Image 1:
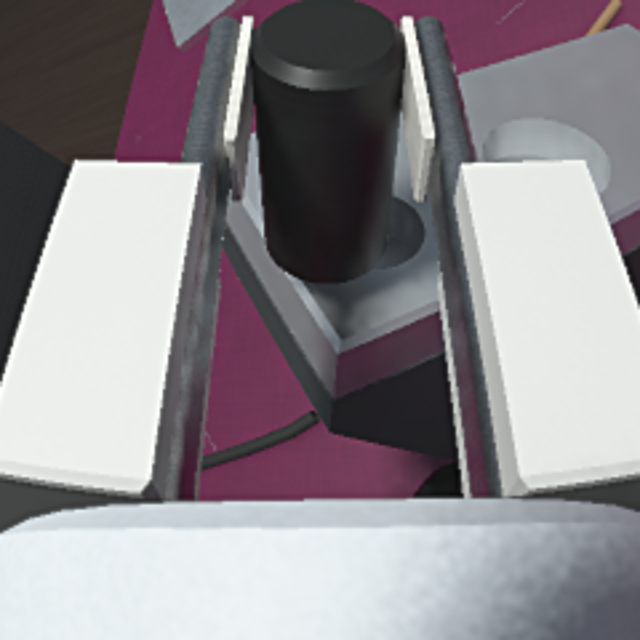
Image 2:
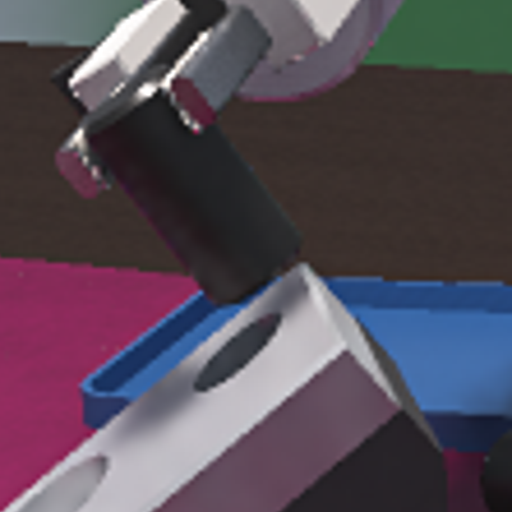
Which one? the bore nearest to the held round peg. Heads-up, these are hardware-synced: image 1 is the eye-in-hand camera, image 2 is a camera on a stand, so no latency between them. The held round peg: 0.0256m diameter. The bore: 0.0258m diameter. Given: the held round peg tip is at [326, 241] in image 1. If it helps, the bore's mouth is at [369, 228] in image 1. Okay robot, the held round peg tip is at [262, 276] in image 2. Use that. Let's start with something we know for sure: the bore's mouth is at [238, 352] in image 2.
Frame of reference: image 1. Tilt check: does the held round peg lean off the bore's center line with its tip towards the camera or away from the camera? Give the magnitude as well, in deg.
Away, 4°
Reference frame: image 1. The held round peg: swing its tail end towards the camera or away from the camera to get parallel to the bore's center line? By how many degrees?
Away, 4°
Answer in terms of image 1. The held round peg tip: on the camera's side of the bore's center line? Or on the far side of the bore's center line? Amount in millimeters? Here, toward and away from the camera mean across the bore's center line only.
Camera's side, 13.1 mm
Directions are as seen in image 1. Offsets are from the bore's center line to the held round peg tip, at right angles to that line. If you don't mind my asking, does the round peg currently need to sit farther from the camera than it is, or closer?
farther
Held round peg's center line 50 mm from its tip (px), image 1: [328, 43]
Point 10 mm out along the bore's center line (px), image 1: [372, 196]
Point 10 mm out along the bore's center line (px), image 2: [209, 319]
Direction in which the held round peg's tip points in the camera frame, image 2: [0.58, 0.79, 0.20]
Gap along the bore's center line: 8.3 mm
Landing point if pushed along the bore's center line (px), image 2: [285, 302]
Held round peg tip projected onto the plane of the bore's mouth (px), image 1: [325, 267]
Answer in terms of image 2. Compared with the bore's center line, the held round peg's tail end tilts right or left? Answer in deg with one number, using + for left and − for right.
-3
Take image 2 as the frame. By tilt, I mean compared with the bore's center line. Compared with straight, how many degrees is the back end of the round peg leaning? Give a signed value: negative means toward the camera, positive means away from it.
+2°
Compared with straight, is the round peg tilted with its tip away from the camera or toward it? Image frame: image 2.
It's tilted with its tip toward the camera.
